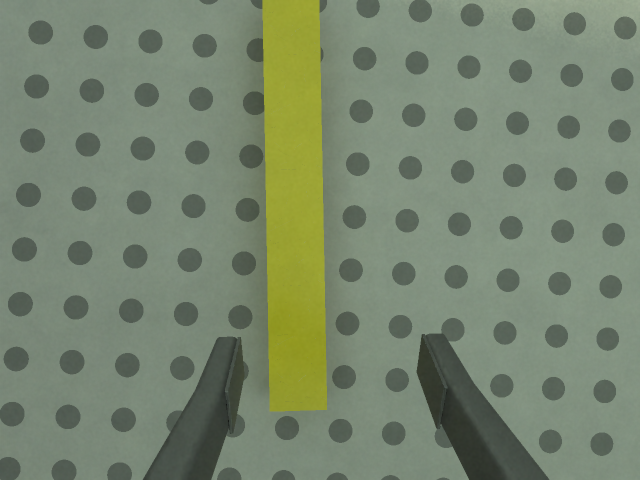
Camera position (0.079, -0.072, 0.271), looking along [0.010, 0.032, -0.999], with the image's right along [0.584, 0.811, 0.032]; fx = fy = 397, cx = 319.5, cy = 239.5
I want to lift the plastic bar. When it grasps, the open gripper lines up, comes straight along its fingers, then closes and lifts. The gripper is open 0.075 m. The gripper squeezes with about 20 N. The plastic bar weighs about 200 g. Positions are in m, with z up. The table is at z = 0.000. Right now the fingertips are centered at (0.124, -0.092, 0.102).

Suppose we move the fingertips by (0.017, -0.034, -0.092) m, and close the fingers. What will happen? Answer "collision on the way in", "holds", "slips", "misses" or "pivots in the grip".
holds
